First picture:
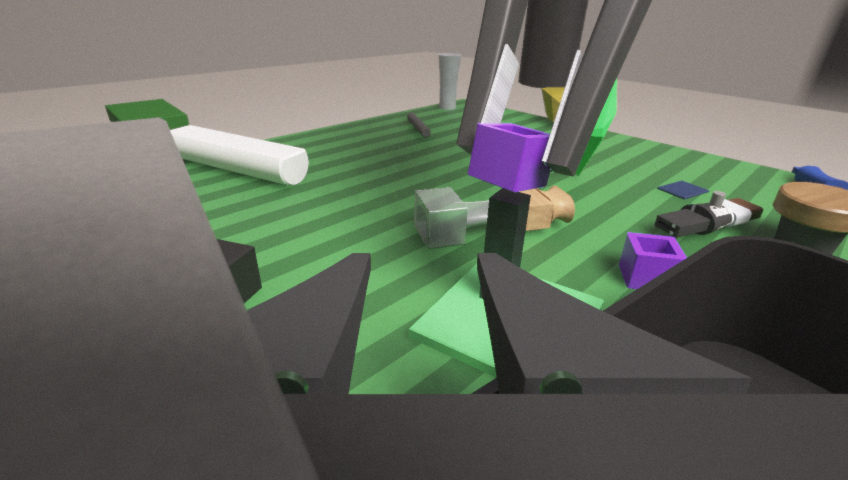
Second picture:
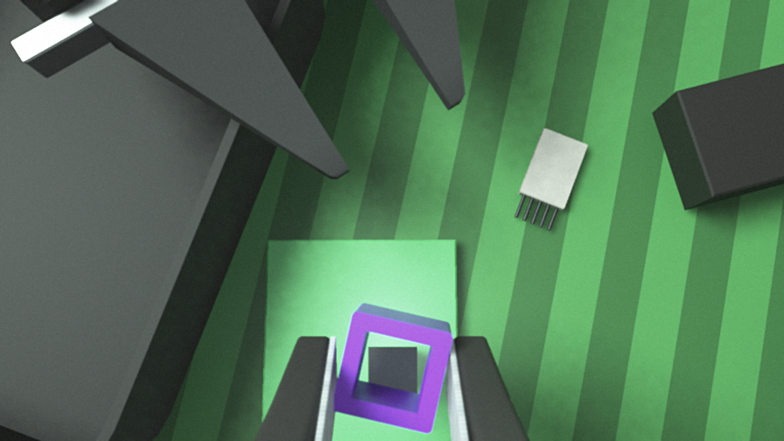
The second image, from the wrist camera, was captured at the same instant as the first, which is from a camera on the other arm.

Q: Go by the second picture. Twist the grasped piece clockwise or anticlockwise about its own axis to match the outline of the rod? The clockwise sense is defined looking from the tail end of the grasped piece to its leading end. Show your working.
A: Across its leading end, its midline runs from (350, 346) to (441, 367)
Matched to the rod, that would run from (349, 356) to (442, 357)
So it's rolled about 13° clockwise
Answer: anticlockwise
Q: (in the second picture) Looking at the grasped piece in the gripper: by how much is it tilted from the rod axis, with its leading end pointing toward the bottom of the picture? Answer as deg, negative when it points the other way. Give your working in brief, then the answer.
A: Leading end at (395, 356)
10 mm back along its center line: (393, 365)
If it were straight, that would be at (396, 357)
The difference has a component of 8.1 px toward the bottom of the picture
At about 5.03 px/mm, that's 8.1 / 5.03 = 1.6 mm
Its tail end leans asin(1.6 / 10) = 9° that way, so its leading end points toward the top of the picture
Answer: -9
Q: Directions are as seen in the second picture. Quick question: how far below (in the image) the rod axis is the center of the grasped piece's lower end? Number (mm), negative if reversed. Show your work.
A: Leading end at (395, 356), rod at (392, 371)
Gap along the axis ≈ 6.7 mm
Pushed straight on, it lands at (395, 356)
Its miss has a component of 14.9 px toward the top of the picture
Scale that way ≈ 4.55 px/mm
Offset = 14.9 / 4.55 = 3.3 mm
Answer: -3.3
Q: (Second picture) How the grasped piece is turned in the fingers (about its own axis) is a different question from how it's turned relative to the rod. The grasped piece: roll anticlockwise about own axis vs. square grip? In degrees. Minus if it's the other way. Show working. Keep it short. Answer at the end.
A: Across its leading end, its midline runs from (350, 346) to (441, 367)
Square in the fingers, that would run from (349, 356) to (442, 357)
So it's rolled about 13° clockwise
Answer: -13
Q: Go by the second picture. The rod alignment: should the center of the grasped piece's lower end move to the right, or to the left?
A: left
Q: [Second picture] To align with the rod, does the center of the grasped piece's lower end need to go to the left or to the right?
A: left
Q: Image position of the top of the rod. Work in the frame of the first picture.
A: (510, 196)
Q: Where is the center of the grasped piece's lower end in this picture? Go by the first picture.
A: (507, 180)
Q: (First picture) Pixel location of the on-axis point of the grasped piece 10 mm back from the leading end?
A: (513, 151)
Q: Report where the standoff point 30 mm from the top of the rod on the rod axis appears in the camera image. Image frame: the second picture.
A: (392, 376)
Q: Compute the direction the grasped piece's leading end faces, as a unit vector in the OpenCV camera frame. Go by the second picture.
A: [0.05, 0.00, 1.00]
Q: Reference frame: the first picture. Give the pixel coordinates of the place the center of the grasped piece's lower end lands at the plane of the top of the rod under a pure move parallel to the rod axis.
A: (504, 198)
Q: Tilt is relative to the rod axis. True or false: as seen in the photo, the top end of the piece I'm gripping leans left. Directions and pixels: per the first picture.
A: False
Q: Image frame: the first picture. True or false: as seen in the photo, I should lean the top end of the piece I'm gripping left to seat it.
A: True
